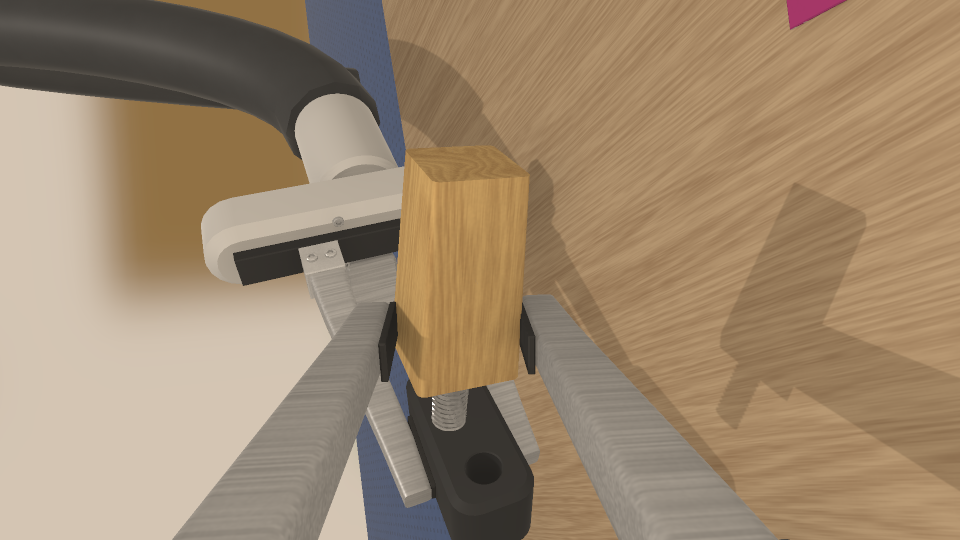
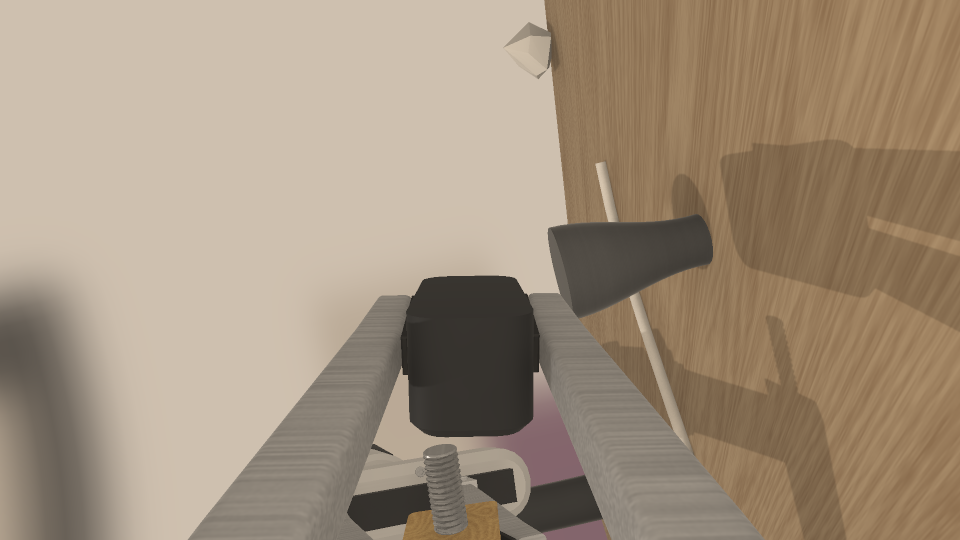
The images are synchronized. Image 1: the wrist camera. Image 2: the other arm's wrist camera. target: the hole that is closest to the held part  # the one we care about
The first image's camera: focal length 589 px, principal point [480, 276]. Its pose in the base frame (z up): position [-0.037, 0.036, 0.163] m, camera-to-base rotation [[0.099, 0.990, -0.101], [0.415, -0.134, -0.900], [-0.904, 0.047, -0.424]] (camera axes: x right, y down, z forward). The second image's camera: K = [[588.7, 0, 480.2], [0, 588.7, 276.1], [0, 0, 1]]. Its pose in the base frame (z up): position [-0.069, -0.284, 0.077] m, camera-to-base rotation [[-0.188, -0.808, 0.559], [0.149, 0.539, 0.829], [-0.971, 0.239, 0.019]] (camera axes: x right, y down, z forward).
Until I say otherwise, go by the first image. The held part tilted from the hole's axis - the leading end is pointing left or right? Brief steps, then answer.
Leading end at [448, 419]
50 mm back along its center line: [459, 263]
If it were straight, that would be at [439, 279]
The difference has a component of 19.2 px right
At about 4.25 px/mm, that's 19.2 / 4.25 = 4.5 mm
Its tail end leans asin(4.5 / 50) = 5° that way, so its leading end points left
Answer: left
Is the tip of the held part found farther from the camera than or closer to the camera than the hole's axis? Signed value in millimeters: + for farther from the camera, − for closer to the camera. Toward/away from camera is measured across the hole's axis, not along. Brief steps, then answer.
The first image: leading end at [448, 419], hole at [484, 467]
The second image: leading end at [439, 449], hole at [469, 371]
Let g be the gap along the axis, d the offset away from the first image's camera, and s the offset to the right in the first image
s ≈ -9.8 mm
In the first image it looks 12.9 mm out along the axis: 0.57 g + 0.82 d + 0.04 s = 12.9
In the second image it looks 21.4 mm out along the axis: 0.96 g + 0.28 d - 0.09 s = 21.4
Solving: g = 20.9 mm, d = 1.7 mm
Answer: 1.7
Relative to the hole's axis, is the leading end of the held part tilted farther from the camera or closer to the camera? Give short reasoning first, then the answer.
If it were straight, the held part would be seen about 39° from end-on
It's seen about 47° from end-on
Its tail end leans 47 - 39 = 8° farther from the camera, so its leading end points closer to the camera
Answer: closer
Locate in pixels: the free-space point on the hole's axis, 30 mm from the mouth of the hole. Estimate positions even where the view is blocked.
[483, 401]
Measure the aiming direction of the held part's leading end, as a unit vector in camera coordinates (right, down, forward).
[-0.08, 0.87, 0.49]
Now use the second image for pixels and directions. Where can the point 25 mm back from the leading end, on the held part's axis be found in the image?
[452, 536]
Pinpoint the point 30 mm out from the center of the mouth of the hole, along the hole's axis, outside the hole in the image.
[471, 471]
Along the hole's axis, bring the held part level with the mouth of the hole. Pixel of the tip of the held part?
[437, 377]
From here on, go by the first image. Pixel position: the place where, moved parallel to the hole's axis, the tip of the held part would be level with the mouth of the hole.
[451, 464]
